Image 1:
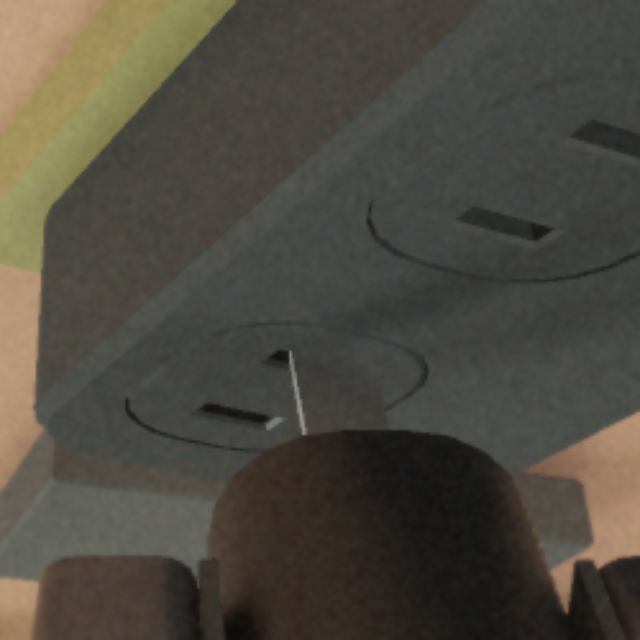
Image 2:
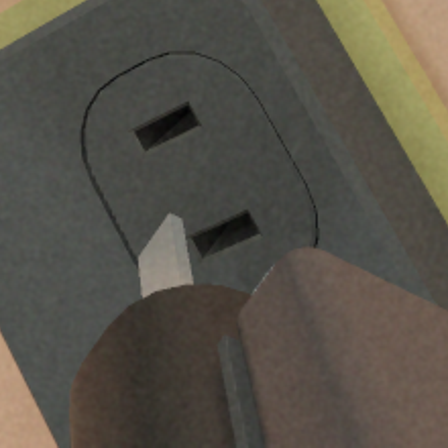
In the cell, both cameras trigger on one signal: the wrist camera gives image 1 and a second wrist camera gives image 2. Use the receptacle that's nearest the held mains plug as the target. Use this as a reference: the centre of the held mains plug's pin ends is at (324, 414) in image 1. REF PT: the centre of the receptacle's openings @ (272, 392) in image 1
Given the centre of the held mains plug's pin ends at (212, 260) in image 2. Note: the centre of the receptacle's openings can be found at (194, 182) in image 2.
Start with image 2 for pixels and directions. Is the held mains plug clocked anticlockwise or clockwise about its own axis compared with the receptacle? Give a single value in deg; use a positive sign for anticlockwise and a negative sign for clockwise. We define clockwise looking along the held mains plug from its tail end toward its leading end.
26
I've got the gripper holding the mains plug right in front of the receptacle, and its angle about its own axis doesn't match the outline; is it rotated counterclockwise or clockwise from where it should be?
It's rotated 26° counterclockwise from where it should be.
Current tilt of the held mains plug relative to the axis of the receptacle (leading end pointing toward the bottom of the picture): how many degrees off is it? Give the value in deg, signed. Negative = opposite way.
-16
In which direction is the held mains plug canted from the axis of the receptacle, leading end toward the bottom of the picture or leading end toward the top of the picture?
up
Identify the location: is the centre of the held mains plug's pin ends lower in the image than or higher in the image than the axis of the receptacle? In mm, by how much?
6.3 mm lower
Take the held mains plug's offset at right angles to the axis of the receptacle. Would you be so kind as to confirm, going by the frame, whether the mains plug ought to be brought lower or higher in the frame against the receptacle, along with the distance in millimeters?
Higher, 6.3 mm
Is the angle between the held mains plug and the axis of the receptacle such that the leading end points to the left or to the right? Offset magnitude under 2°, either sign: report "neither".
left
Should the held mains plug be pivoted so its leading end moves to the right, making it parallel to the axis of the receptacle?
yes
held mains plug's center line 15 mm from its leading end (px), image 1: (353, 556)
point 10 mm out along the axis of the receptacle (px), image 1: (279, 511)
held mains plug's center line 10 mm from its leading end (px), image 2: (226, 332)
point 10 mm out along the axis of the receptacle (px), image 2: (164, 215)
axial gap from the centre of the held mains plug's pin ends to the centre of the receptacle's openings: 4.3 mm
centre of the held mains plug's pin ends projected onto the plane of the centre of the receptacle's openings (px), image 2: (223, 245)
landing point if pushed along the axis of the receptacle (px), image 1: (320, 363)
